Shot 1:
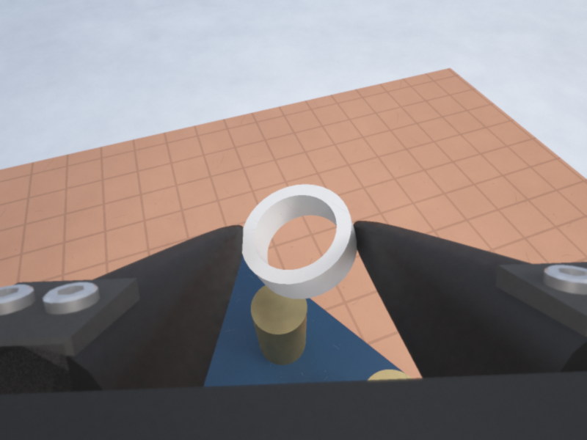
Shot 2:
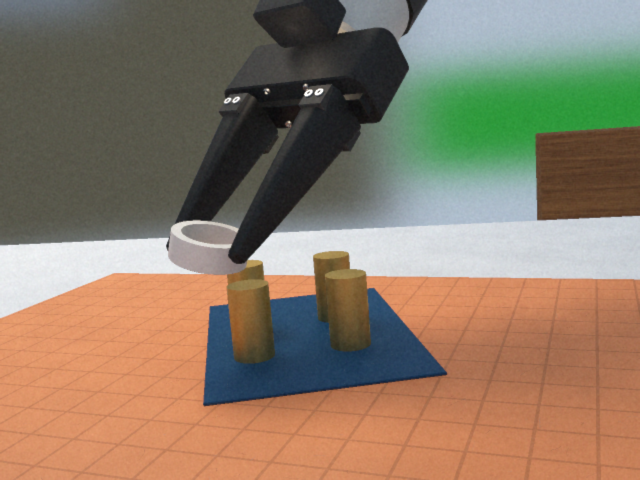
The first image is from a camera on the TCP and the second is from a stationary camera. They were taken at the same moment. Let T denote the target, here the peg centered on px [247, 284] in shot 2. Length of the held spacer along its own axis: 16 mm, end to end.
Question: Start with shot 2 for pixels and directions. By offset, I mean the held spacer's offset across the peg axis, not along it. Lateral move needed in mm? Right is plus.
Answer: 22 mm
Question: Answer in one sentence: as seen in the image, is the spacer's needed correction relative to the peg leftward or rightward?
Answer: Its needed correction is rightward.
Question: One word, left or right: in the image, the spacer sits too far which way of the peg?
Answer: left
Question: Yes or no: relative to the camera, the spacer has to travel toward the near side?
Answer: No
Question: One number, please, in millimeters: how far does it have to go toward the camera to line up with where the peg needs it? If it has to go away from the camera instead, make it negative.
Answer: -3 mm
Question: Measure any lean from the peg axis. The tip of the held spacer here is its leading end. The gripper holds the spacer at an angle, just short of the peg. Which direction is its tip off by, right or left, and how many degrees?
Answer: Left, 14 degrees
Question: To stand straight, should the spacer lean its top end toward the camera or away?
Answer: away
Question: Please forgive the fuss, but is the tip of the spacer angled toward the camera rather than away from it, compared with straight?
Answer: No
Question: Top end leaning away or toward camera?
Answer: toward
